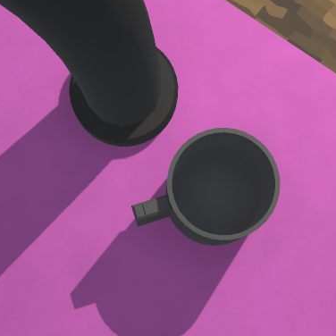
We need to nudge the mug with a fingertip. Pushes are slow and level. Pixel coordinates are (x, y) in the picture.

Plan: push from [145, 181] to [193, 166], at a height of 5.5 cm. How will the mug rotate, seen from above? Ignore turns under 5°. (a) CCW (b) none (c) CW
c
